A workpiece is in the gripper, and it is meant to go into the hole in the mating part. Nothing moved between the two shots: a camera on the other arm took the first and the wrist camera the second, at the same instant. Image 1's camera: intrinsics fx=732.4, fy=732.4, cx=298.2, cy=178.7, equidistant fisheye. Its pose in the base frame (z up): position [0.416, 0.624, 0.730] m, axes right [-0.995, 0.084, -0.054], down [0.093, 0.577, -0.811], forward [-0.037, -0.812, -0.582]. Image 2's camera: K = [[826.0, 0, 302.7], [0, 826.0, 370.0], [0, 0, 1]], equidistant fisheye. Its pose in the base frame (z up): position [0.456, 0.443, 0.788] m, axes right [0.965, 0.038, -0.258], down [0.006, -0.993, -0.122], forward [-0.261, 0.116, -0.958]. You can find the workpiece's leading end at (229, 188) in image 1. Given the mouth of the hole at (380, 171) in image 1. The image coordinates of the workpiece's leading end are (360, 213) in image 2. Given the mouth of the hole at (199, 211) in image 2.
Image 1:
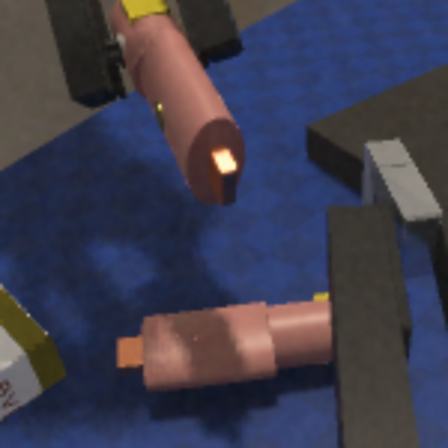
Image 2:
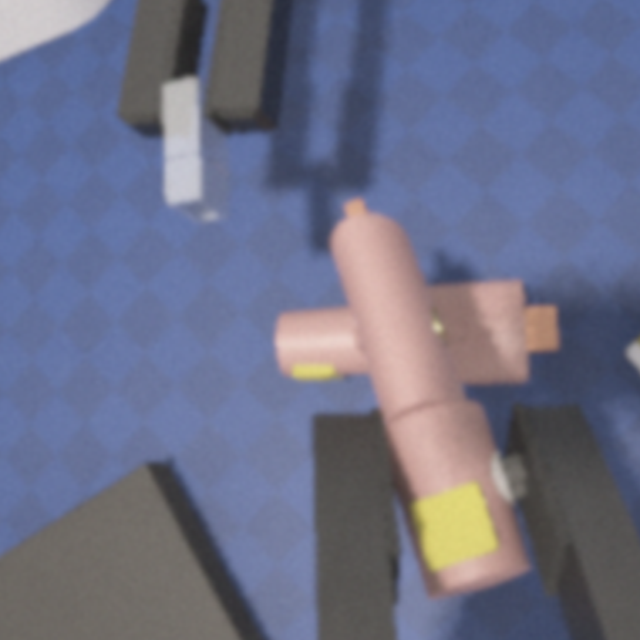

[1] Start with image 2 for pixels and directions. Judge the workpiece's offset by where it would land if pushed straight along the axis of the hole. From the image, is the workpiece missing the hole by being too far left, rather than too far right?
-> No

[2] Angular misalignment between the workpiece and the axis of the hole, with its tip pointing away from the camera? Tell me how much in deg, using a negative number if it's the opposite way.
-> 16

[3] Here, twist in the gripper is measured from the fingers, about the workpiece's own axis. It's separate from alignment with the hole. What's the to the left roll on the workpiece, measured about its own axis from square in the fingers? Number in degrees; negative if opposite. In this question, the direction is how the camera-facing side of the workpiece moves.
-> 20

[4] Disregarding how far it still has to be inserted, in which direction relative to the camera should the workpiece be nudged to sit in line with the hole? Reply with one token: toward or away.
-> away

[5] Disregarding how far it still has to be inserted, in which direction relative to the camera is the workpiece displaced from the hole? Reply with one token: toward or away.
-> toward

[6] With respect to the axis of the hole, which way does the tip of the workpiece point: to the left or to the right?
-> left

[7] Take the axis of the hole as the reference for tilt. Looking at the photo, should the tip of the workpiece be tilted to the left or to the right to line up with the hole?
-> To the right.
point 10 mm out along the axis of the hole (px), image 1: (368, 147)
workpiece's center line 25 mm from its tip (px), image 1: (192, 119)
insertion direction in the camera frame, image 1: [0.19, 0.55, -0.81]
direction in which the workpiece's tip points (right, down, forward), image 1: [0.43, 0.67, -0.61]
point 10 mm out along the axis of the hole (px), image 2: (201, 257)
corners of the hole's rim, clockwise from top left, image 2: (178, 205), (196, 201), (220, 217), (202, 220)
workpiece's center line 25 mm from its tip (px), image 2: (397, 323)
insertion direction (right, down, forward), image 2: [-0.07, -0.99, 0.13]
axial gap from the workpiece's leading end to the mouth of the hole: 5.2 mm
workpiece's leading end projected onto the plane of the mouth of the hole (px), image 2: (358, 189)
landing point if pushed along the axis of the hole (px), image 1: (232, 202)
